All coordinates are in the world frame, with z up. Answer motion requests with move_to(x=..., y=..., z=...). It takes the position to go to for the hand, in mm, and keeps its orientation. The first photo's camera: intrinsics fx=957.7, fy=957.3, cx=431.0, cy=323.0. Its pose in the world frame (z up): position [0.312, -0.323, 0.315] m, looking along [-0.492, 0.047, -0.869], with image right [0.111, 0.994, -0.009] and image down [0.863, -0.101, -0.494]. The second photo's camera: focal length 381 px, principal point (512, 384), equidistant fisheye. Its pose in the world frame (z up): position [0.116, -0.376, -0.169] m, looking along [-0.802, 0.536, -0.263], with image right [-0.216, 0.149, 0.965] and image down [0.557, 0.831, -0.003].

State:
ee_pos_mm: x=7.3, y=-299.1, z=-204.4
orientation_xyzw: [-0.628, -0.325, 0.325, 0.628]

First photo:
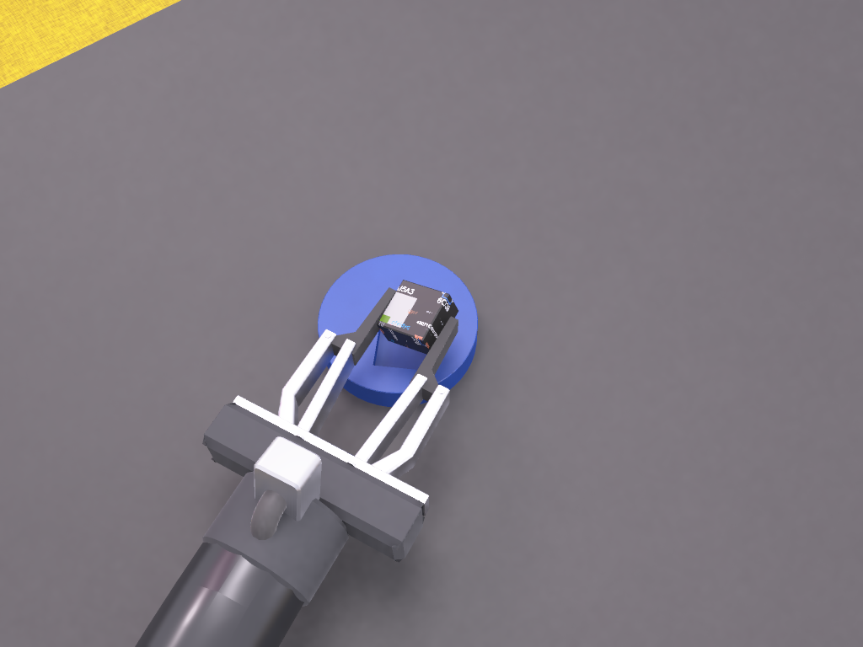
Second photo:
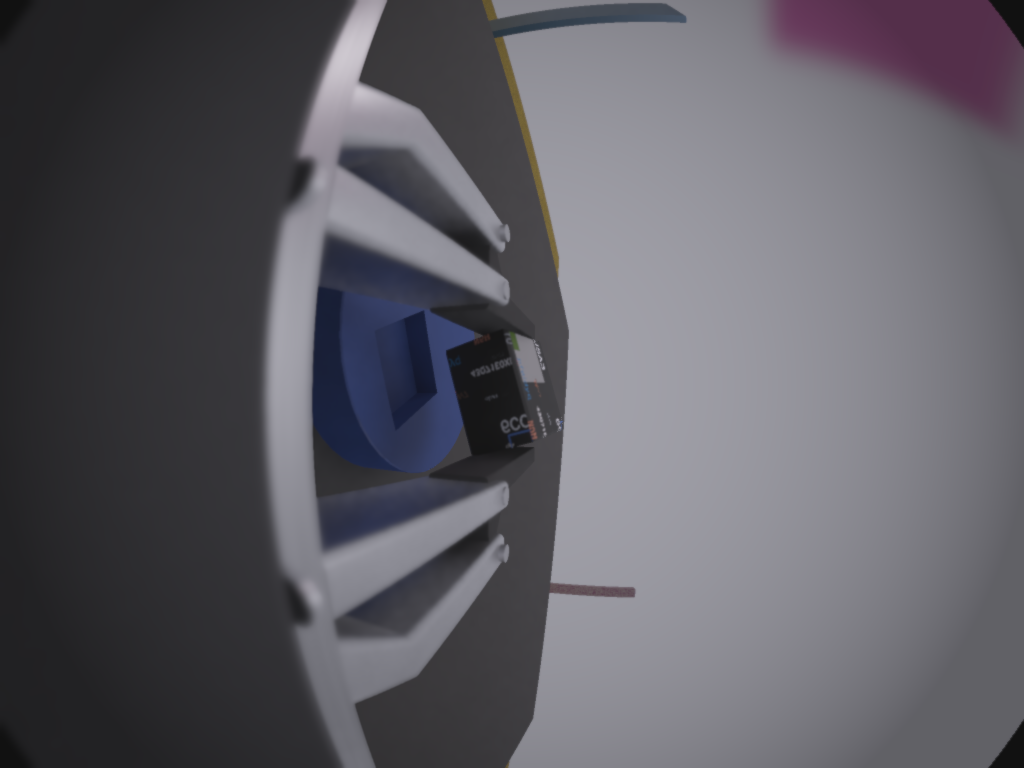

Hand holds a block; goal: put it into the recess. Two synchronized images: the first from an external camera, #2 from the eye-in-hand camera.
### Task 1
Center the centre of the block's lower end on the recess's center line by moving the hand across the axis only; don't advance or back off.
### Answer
move_to(x=4.3, y=-312.6, z=-204.4)

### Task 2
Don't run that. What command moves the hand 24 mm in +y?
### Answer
move_to(x=7.3, y=-275.1, z=-204.4)
